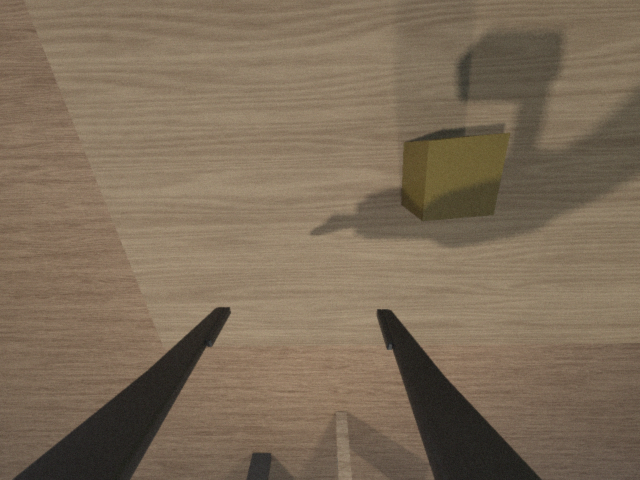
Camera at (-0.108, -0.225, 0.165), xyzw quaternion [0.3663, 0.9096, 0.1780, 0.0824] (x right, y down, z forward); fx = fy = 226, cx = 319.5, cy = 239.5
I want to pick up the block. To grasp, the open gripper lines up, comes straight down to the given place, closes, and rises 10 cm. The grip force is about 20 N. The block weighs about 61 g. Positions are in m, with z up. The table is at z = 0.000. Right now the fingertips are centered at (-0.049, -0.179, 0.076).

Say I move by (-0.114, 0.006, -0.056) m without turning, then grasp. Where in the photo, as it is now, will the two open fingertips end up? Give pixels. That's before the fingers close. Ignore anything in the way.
(392, 146) and (515, 146)

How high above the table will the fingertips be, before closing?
0.020 m

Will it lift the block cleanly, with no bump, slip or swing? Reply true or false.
true

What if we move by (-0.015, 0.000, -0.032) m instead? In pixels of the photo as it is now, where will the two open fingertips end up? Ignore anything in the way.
(266, 260) and (384, 262)

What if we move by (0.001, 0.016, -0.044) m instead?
(272, 281) and (375, 282)
